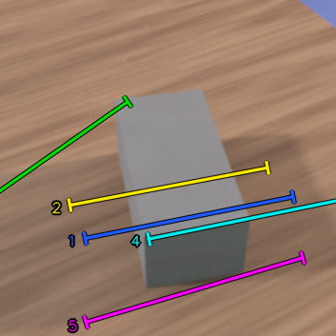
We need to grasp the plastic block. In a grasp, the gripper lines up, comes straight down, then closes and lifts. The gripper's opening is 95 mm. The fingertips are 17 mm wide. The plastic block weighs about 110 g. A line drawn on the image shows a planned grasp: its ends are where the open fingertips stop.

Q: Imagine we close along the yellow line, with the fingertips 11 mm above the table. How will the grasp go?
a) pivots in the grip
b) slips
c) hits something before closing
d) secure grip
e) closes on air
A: d
